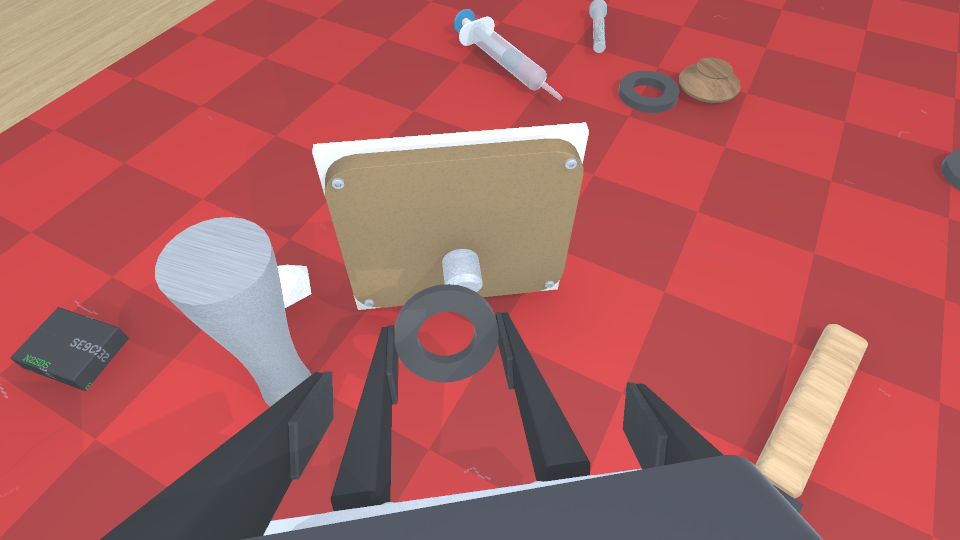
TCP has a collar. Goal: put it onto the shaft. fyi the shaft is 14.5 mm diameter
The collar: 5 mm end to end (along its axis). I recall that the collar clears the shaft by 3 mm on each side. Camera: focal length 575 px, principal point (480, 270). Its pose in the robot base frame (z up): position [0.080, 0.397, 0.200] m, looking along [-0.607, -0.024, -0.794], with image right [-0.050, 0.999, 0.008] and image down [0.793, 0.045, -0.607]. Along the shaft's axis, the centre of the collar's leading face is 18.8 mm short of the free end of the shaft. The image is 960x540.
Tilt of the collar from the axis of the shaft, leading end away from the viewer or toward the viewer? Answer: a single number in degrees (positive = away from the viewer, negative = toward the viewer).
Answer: 30
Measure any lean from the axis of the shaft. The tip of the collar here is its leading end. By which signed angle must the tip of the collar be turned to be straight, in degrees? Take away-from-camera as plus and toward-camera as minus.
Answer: -30°
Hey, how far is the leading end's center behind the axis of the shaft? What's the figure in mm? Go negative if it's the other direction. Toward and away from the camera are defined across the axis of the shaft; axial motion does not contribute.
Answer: -2.8
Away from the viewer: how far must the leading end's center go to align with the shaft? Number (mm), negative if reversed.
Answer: 2.8
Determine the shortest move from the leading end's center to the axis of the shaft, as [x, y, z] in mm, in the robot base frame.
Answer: [-1.6, 8.6, -2.4]
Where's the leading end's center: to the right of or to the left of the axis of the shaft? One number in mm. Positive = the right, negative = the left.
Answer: -8.7
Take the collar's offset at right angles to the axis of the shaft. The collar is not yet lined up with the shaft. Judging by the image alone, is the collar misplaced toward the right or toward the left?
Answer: Toward the left
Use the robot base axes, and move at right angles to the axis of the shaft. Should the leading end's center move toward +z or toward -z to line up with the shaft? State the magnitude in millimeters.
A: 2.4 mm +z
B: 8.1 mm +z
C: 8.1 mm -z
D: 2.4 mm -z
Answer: D
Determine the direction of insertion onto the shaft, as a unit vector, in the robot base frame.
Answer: [-0.98, -0.18, 0.00]
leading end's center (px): (446, 330)
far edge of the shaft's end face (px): (465, 297)
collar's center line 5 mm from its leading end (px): (447, 337)
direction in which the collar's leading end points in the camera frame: [-0.12, -0.38, 0.92]
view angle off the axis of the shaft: 55°
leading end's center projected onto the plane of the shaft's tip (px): (441, 288)
